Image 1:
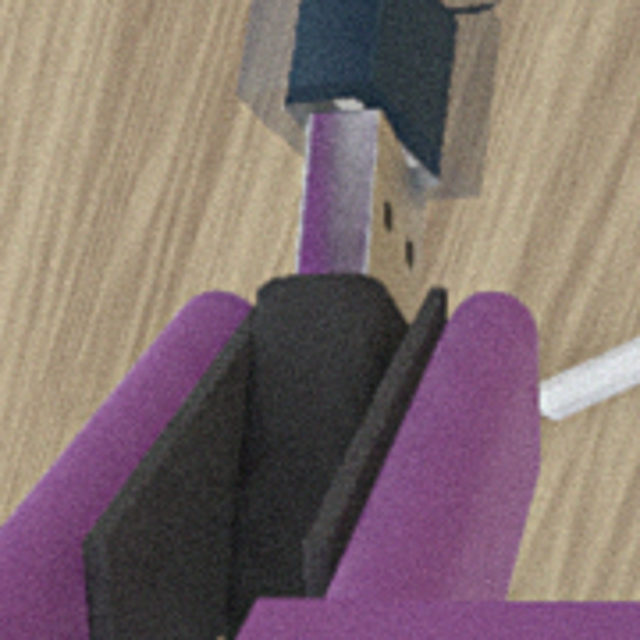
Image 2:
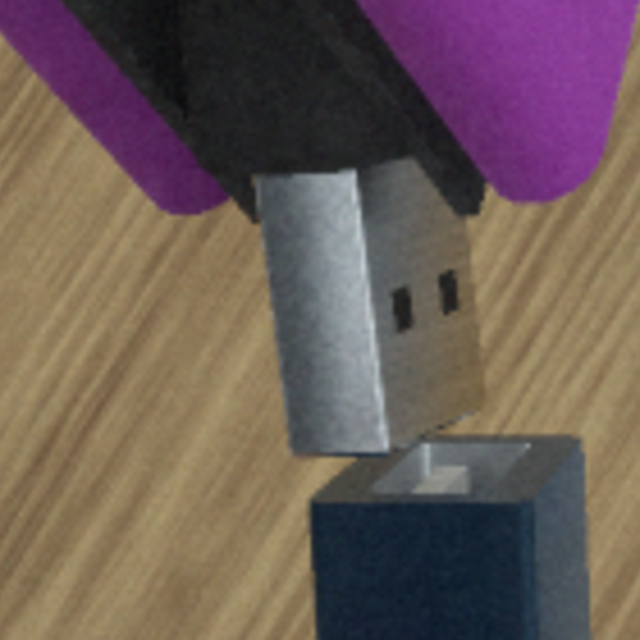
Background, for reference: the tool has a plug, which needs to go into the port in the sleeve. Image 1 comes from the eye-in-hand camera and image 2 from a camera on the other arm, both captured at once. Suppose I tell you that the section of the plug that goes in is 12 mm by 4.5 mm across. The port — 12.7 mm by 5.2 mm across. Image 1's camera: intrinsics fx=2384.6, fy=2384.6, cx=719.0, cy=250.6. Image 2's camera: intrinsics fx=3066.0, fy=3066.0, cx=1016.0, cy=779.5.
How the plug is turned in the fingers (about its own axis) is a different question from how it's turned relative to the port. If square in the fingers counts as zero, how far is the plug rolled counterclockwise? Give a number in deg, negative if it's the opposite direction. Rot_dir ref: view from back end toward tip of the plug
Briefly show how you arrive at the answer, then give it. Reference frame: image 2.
Across its tip, its midline runs from x=344, y=434 to x=441, y=431
Square in the fingers, that would run from x=347, y=433 to x=438, y=432
So it's rolled about 6° counterclockwise
=> +6
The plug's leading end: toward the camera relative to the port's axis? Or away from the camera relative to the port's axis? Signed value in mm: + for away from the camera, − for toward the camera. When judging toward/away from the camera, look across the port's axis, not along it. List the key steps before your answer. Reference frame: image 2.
Image 2: tip at x=392, y=433, port at x=453, y=466
Image 1: tip at x=370, y=153, port at x=363, y=146
Let g be the gap along the axis, d the offset away from image 2's camera, and s the offset to the right in image 2
s ≈ -2.5 mm
In image 2 it looks 1.5 mm out along the axis: 0.99 g + 0.17 d = 1.5
In image 1 it looks 0.5 mm across the axis (right is positive): 0.65 d - 0.76 s = 0.5
Solving: g = 1.9 mm, d = -2.2 mm
=> -2.2
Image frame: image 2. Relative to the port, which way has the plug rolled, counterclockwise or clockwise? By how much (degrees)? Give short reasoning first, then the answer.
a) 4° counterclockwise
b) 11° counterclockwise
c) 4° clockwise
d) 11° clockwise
Across its tip, its midline runs from x=344, y=434 to x=441, y=431
Matched to the port, that would run from x=341, y=436 to x=444, y=429
So it's rolled about 11° clockwise
=> d
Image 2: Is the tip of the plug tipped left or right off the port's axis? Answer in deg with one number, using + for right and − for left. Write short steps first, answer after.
Tip at x=392, y=433
10 mm back along its center line: x=365, y=201
If it were straight, that would be at x=379, y=201
The difference has a component of 14.9 px left
At about 23.84 px/mm, that's 14.9 / 23.84 = 0.6 mm
Its back end leans asin(0.6 / 10) = 3° that way, so its tip points right
=> +3
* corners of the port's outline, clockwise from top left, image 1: x=279, y=105, x=355, y=98, x=442, y=185, x=370, y=191
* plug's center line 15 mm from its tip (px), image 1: x=351, y=377
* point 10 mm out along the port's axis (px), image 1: x=343, y=291
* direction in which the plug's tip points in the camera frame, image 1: [0.01, -0.91, 0.42]
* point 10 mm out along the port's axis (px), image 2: x=441, y=240
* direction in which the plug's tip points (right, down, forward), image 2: [0.06, 0.96, 0.28]
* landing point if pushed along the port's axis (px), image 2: x=395, y=477
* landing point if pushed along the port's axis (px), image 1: x=373, y=125
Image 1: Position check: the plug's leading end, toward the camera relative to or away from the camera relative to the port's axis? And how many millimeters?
toward, 3.3 mm
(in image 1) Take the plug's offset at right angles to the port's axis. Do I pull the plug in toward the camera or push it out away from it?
Push it out away from the camera, 3.3 mm.
